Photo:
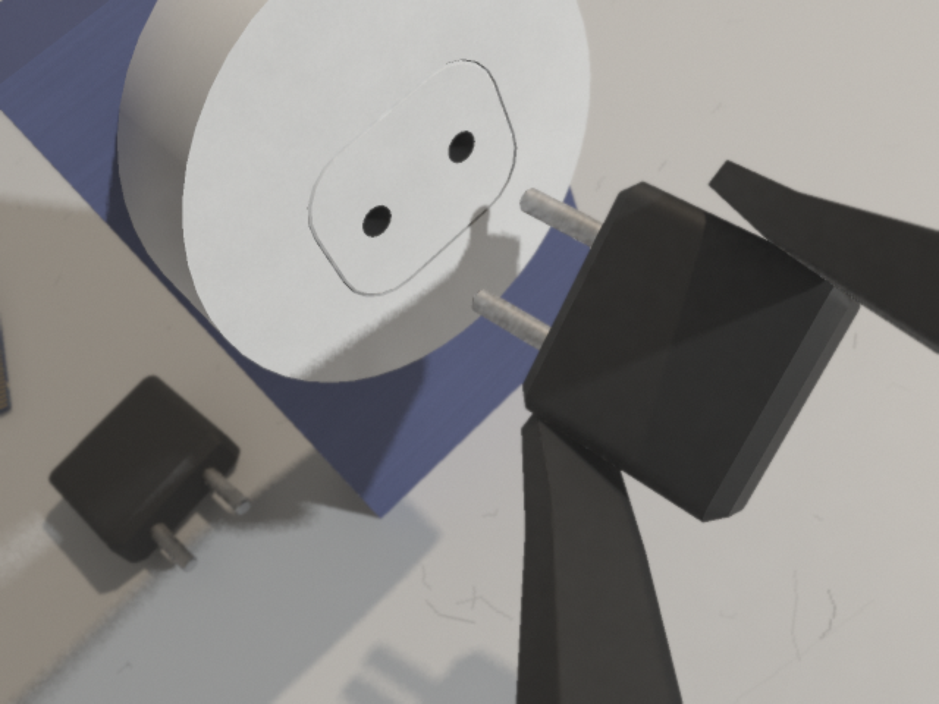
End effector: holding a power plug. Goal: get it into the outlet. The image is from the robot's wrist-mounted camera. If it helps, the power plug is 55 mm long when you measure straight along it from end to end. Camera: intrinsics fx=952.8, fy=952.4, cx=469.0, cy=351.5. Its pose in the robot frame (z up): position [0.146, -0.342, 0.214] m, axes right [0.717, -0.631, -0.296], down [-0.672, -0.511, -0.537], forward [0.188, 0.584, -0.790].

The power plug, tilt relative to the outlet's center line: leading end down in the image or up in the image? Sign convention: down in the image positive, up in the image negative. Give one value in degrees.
5

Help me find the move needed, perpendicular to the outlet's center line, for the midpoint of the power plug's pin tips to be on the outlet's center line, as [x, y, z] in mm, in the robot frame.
[-4.4, 0.0, 14.9]

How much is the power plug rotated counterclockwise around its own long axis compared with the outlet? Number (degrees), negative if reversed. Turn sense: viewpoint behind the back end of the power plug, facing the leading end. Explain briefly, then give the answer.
Across its leading end, its midline runs from (472, 309) to (531, 187)
Matched to the outlet, that would run from (459, 298) to (542, 201)
So it's rolled about 31° counterclockwise
So: 31

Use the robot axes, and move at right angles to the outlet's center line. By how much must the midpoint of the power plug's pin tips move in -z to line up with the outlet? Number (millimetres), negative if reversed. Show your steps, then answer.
Move down in the image ≈ -1.3 mm, along [-0.93, 0.00, -0.36]
Move away from the camera ≈ -15.4 mm, along [0.36, 0.00, -0.93]
z: -1.3 × -0.36 + -15.4 × -0.93 = 14.8 mm
So: -14.8

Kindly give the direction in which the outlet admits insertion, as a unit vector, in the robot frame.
[0.00, 1.00, 0.00]

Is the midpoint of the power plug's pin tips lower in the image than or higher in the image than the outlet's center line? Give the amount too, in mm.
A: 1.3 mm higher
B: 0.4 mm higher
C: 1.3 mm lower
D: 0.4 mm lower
C

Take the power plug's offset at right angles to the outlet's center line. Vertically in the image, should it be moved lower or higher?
Higher

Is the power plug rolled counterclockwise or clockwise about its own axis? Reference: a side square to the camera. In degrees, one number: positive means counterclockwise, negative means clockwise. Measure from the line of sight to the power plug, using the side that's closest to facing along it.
7

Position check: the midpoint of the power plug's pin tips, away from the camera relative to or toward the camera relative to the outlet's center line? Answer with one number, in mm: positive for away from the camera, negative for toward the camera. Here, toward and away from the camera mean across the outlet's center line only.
15.4

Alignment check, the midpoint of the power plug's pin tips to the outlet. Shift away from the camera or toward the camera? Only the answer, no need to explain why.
Toward

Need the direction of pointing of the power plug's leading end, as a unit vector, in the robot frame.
[-0.14, 0.98, 0.13]

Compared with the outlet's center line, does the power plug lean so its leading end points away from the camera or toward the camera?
Toward

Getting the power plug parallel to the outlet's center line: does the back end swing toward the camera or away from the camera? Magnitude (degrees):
Toward, 10 degrees

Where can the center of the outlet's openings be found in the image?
(419, 183)

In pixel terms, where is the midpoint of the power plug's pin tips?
(501, 249)

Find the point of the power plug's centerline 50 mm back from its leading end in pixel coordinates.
(763, 395)

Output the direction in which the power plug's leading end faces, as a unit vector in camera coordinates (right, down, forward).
[-0.76, -0.48, 0.44]

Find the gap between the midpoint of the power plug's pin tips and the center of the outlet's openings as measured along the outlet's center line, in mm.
9.6 mm

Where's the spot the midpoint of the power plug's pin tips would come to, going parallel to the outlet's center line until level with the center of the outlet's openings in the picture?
(466, 224)
